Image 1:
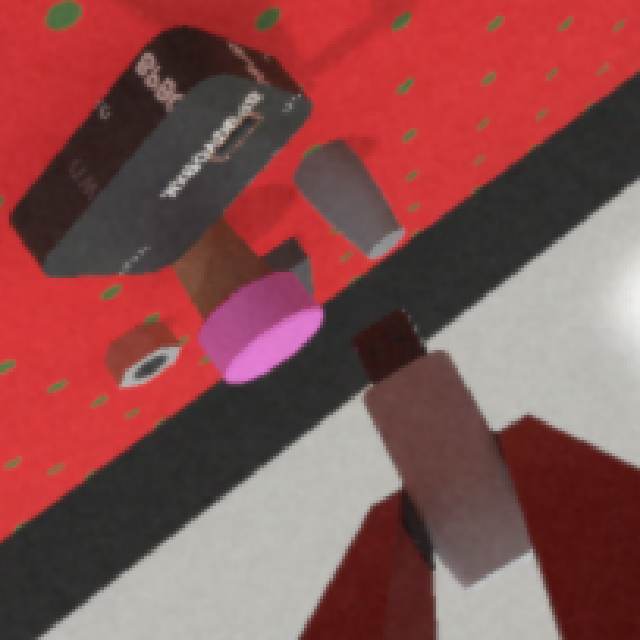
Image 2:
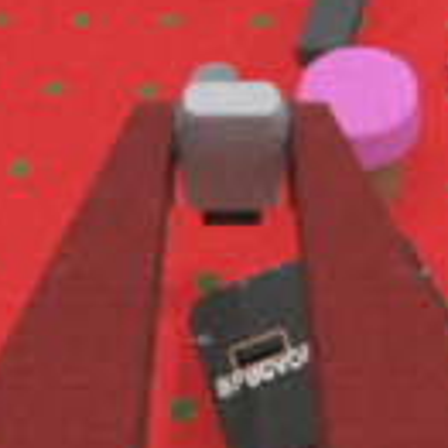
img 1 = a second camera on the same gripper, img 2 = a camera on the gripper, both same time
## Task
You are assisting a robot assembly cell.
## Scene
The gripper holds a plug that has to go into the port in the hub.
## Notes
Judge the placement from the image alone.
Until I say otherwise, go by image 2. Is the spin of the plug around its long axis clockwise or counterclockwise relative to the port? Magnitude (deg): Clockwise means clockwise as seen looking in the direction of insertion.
19° clockwise

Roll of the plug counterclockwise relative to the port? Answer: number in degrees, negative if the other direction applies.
-19

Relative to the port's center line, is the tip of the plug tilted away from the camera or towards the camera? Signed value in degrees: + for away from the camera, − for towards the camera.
18

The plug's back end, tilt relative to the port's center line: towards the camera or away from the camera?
towards

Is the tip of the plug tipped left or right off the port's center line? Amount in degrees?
5° left

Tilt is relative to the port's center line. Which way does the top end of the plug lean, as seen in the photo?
Right
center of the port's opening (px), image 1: (235, 137)
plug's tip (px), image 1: (379, 325)
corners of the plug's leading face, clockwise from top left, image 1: (349, 337), (401, 306), (408, 314), (357, 344)
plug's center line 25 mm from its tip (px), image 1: (434, 432)
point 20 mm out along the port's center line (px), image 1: (290, 207)
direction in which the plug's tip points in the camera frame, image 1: [-0.44, -0.76, 0.48]
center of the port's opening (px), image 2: (260, 350)
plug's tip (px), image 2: (231, 215)
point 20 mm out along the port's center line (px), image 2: (248, 303)
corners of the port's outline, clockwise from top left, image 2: (231, 351), (281, 331), (288, 350), (238, 370)
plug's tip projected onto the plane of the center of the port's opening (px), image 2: (263, 349)
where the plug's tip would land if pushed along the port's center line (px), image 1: (232, 140)

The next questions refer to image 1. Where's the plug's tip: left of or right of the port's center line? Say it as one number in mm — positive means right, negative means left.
-0.7

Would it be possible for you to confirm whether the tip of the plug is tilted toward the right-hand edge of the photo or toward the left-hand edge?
It is tilted toward the right-hand edge.

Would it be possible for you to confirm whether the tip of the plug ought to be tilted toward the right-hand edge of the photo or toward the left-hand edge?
It ought to be tilted toward the left-hand edge.
